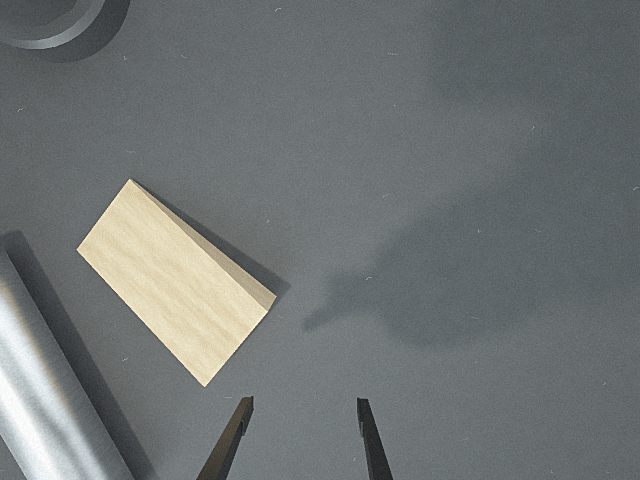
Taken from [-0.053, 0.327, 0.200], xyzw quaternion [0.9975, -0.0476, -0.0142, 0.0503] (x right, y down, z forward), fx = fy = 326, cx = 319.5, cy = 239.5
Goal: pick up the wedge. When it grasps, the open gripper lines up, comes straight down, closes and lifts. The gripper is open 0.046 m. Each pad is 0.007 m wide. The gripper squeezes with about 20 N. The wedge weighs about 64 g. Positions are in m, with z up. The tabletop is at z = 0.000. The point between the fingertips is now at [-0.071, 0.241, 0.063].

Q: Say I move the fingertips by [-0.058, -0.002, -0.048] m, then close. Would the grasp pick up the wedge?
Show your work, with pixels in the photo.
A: Open fingertips: [176, 365] and [252, 366]
Their height above the table: 0.015 m
Way in: clear.
The fingers overlap it by 0.015 m from their tips.
They meet a corner or a slope.
That's too steep for friction to hold.
Answer: No.

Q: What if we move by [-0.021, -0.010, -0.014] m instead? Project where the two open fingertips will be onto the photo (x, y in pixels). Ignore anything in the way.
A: [220, 408] and [313, 409]

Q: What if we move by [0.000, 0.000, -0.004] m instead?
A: [255, 397] and [356, 398]

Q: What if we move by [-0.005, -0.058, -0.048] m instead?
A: [274, 446] and [349, 447]

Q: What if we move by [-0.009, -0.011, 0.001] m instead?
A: [236, 428] and [339, 430]

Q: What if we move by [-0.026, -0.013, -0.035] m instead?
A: [224, 390] and [306, 391]

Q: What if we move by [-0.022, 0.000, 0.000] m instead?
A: [205, 406] and [307, 407]

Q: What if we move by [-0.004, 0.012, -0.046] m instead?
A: [262, 337] and [341, 338]

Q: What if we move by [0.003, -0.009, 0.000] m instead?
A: [262, 420] and [364, 421]
